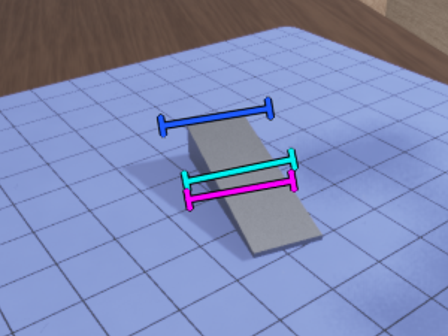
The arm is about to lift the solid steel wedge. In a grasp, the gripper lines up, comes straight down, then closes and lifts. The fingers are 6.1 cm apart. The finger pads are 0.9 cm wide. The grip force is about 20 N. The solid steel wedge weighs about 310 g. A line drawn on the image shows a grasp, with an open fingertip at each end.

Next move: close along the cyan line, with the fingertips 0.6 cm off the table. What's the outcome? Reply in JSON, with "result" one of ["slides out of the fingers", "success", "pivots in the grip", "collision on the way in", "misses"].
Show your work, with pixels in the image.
Open fingertips: (186, 181) and (292, 159)
Way in: clear.
The fingers overlap it by 0.9 cm from their tips.
Width at the pads: 3.3 cm
Once gripped, the pads press on it head-on.
Weight: about 310 g
Center of mass: (239, 171), 0.2 cm horizontally from the middle of where it's gripped
The pads can hold that.
Answer: {"result": "success"}
